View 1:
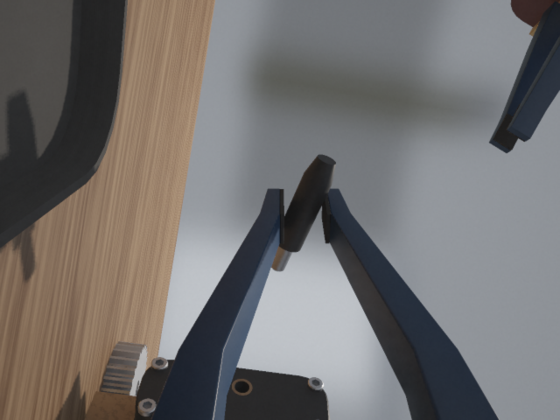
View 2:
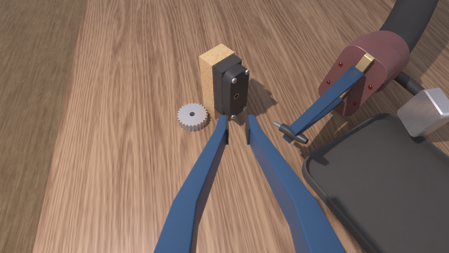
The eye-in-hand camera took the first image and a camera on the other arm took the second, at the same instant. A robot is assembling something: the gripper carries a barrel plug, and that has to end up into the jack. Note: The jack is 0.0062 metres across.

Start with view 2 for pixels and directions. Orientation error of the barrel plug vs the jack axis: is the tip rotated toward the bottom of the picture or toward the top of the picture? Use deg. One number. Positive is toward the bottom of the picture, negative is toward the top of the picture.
6
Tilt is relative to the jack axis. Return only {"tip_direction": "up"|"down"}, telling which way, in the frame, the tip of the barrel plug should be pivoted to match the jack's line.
{"tip_direction": "up"}
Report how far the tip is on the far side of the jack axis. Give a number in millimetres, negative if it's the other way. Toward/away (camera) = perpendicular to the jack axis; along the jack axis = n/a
-3
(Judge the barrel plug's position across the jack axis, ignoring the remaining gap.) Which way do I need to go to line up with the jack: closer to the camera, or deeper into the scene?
Deeper into the scene.
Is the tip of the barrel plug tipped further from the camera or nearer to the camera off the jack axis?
further
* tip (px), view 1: (276, 268)
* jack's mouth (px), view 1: (242, 387)
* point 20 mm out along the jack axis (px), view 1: (249, 350)
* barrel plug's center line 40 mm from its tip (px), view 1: (321, 170)
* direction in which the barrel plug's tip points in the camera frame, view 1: [-0.36, 0.81, 0.46]
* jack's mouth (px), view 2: (236, 96)
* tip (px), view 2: (273, 122)
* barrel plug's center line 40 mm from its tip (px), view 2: (303, 139)
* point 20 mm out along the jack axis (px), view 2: (247, 105)
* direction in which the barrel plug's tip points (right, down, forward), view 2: [-0.67, -0.46, 0.59]
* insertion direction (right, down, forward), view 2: [-0.68, -0.58, 0.45]
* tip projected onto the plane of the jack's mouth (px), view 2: (236, 94)
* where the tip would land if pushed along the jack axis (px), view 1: (251, 388)
